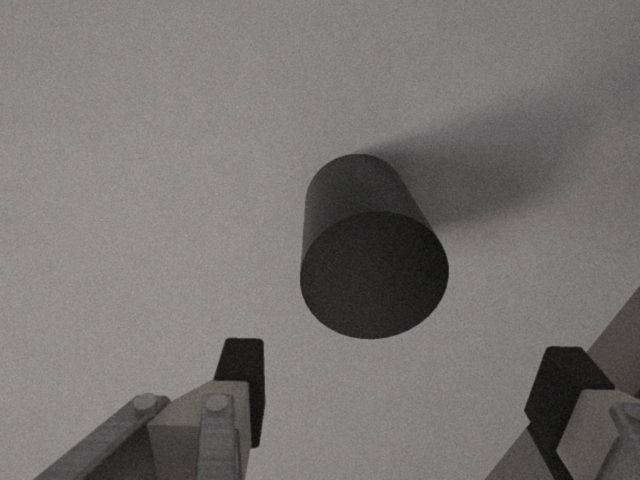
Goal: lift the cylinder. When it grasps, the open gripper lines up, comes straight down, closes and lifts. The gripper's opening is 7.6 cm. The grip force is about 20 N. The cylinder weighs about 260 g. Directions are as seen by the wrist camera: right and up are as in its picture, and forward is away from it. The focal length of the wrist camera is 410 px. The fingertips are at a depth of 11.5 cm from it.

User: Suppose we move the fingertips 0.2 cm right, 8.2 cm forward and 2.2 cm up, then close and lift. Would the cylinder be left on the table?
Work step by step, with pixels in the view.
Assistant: Open fingertips: (291, 271) and (448, 275)
Their height above the table: 7.1 cm
Way in: clear.
The fingers overlap it by 2.1 cm from their tips.
Width at the pads: 6.2 cm
Once gripped, the pads press on it head-on.
Weight: about 260 g
Center of mass: (363, 234), 0.9 cm horizontally from the middle of where it's gripped
The pads can hold that.
Answer: No.

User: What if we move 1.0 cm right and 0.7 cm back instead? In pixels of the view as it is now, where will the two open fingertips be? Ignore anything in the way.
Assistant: (300, 381) and (585, 388)

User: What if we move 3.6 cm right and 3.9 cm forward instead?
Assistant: (375, 339) and (575, 344)

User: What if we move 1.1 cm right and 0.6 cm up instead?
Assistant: (305, 350) and (573, 357)

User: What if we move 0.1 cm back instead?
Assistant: (264, 374) and (534, 380)

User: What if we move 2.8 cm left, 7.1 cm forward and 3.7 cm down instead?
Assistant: (223, 403) and (391, 407)

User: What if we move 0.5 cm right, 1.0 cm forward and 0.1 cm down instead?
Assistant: (286, 367) and (534, 373)
